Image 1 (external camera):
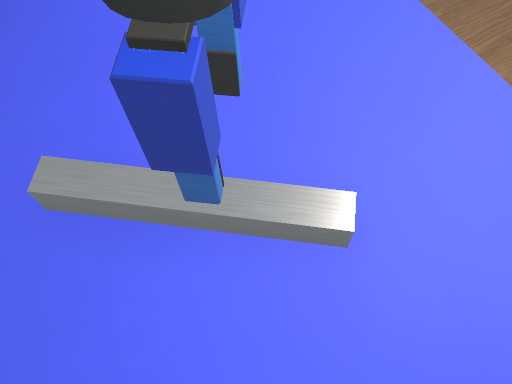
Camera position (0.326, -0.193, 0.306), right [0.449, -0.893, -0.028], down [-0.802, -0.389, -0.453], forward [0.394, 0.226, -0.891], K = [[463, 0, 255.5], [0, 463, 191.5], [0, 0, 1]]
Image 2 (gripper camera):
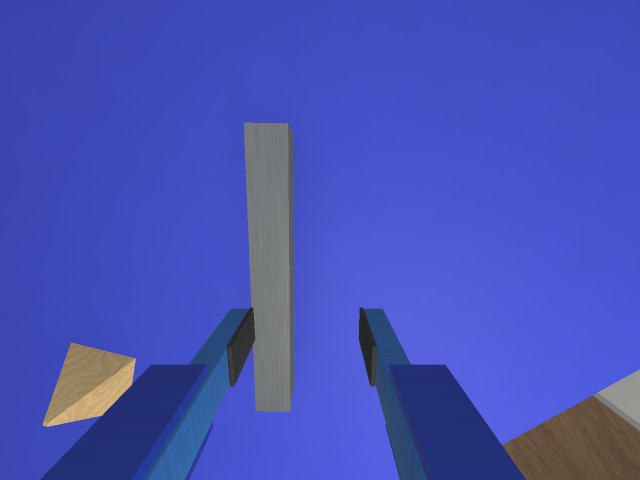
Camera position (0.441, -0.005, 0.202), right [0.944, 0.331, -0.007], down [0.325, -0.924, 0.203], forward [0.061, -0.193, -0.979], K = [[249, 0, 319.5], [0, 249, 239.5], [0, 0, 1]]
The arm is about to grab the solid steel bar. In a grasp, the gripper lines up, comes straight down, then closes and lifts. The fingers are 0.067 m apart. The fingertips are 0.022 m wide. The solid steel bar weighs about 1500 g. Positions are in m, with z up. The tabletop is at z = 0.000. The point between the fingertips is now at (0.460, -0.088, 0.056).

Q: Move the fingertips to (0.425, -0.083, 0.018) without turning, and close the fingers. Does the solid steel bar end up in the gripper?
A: Yes.
